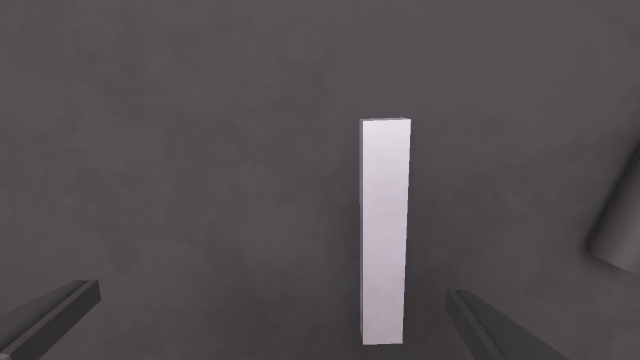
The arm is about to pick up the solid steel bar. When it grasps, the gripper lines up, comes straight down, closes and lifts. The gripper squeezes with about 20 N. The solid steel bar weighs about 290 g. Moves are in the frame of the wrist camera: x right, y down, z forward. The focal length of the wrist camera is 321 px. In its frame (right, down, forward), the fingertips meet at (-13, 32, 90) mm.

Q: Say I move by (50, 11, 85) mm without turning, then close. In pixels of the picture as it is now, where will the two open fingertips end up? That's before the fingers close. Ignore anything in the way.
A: (299, 256) and (475, 261)

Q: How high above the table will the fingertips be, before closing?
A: 9 mm

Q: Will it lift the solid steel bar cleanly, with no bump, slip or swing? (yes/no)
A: yes

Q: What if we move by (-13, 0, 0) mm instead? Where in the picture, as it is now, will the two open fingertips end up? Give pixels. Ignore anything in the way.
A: (51, 289) and (397, 298)
